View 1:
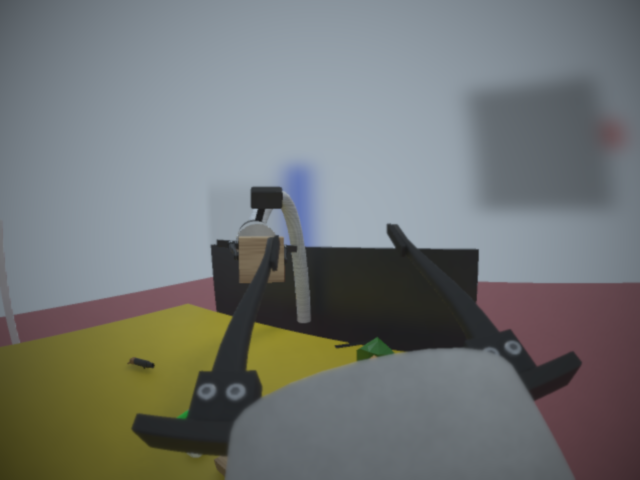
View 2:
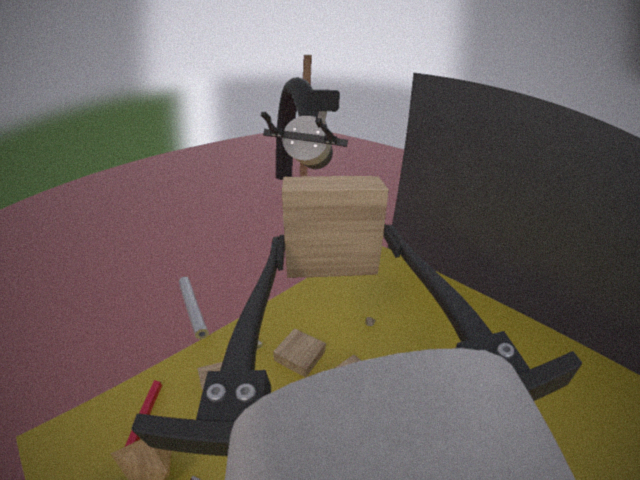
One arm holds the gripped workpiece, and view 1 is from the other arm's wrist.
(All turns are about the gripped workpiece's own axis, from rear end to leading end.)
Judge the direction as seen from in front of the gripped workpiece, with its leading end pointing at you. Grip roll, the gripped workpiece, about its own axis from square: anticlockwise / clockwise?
anticlockwise
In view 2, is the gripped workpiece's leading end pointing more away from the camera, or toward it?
away
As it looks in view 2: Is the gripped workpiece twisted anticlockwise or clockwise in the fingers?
clockwise
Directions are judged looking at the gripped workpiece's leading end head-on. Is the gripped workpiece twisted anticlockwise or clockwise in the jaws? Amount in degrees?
5 degrees anticlockwise
